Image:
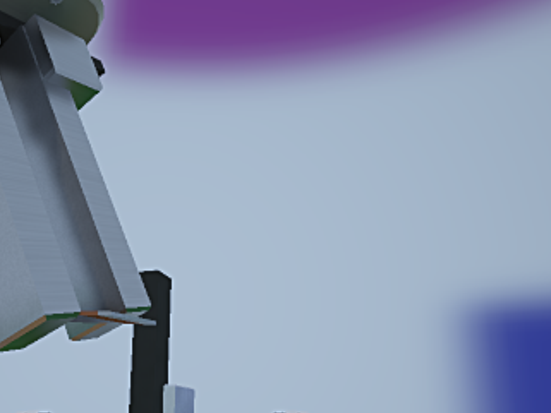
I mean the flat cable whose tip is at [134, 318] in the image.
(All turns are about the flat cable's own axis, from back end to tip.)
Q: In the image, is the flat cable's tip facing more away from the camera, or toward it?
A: Toward
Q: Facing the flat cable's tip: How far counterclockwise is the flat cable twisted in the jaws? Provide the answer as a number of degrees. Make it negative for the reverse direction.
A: -11
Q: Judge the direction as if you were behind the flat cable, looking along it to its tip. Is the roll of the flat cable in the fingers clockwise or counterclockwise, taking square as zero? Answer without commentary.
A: Counterclockwise
